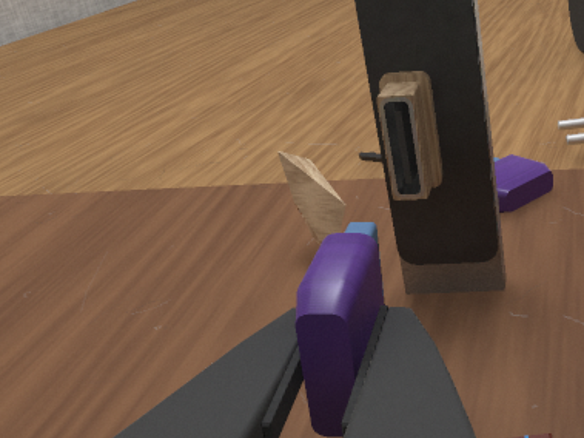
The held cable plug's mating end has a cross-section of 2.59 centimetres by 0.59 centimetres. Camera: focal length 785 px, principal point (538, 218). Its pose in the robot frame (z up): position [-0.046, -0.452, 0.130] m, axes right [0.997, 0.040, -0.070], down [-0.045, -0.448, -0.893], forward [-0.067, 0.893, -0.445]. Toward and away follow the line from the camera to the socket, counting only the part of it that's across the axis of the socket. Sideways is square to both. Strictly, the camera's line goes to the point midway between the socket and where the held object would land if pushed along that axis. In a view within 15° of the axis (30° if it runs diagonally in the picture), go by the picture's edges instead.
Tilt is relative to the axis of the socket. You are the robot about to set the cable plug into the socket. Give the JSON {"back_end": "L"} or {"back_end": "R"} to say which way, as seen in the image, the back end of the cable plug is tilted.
{"back_end": "R"}
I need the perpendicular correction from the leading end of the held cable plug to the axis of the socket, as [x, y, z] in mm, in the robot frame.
[-1.4, 0.0, 8.5]
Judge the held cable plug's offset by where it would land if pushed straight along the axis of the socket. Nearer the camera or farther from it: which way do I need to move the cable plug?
Nearer the camera.
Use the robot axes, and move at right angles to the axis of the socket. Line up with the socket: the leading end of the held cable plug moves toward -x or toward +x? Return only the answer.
-x
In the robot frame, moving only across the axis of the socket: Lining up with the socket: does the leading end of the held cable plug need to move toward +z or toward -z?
+z
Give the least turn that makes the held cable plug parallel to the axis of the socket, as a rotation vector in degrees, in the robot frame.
[0, 0, -2]
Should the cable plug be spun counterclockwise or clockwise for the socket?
Counterclockwise
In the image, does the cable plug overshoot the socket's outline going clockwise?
Yes.
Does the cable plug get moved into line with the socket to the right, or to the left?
left
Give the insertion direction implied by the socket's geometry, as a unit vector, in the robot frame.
[0.00, 1.00, 0.00]
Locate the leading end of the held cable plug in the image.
(368, 275)
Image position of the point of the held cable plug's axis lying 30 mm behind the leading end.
(335, 361)
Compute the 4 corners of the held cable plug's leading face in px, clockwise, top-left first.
(347, 221), (376, 221), (387, 326), (360, 326)
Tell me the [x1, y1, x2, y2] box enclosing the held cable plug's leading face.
[347, 221, 387, 326]
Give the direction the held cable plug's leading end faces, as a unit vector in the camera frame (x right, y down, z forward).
[0.00, -0.44, 0.90]
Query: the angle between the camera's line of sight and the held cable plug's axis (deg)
32.7°
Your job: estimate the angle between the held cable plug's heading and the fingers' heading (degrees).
0.0°
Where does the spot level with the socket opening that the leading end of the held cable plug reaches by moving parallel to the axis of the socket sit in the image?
(412, 178)
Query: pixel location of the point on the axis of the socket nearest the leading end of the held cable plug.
(354, 240)
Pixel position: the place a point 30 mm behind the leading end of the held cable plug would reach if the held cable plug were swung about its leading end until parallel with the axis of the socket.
(328, 362)
